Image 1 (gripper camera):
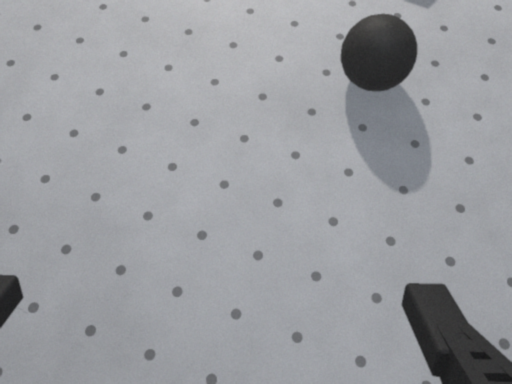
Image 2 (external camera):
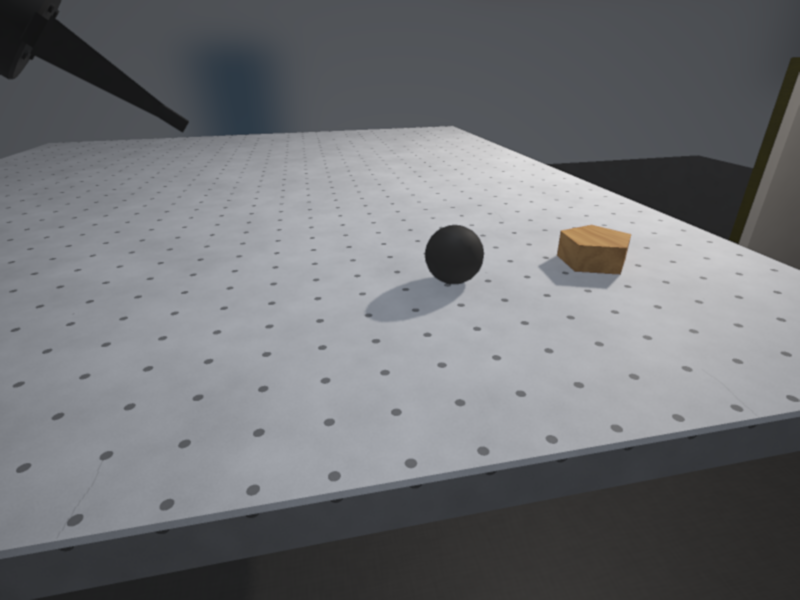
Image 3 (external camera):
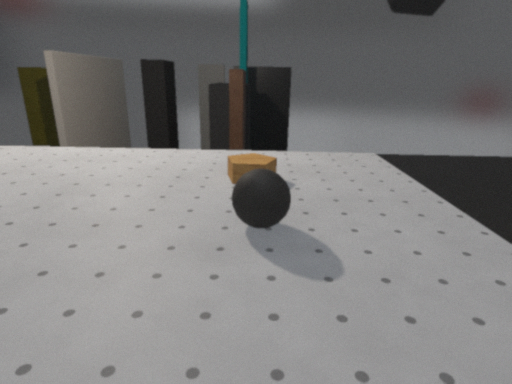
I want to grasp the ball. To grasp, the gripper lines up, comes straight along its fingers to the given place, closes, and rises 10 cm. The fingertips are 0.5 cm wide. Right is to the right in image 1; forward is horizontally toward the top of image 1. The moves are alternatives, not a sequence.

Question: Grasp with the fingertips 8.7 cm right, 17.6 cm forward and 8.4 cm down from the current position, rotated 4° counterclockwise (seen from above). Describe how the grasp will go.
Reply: It slips out of the fingers as they lift.

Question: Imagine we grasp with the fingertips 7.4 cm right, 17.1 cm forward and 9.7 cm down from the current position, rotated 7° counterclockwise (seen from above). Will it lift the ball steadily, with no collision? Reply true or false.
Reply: true

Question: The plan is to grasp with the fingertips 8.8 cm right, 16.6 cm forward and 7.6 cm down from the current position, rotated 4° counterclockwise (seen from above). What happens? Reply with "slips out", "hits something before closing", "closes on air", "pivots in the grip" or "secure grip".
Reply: closes on air

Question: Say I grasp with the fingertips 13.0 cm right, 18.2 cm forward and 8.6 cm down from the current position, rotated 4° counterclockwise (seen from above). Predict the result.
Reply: A finger hits the ball on the way in.

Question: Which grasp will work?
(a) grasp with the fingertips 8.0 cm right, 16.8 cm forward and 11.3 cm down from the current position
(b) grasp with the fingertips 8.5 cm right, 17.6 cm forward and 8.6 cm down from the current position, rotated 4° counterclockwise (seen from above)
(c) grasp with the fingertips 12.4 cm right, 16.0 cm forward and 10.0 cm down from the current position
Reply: (a)

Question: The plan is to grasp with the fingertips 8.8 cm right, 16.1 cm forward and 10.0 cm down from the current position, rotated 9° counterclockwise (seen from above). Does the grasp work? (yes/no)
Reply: yes

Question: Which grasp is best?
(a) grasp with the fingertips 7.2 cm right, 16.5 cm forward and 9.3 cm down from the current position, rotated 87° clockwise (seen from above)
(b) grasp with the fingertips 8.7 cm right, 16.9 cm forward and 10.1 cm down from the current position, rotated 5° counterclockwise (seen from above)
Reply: (b)

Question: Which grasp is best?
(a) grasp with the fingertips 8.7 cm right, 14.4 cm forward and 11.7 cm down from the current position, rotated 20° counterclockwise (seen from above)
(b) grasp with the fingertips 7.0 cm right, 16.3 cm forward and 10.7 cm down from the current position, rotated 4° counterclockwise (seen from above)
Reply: (b)

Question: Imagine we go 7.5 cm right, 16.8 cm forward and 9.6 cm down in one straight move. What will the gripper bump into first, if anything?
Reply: Nothing

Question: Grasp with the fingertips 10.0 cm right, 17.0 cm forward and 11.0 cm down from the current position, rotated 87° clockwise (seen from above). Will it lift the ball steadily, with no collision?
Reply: Yes.

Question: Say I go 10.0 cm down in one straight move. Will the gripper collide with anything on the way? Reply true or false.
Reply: false
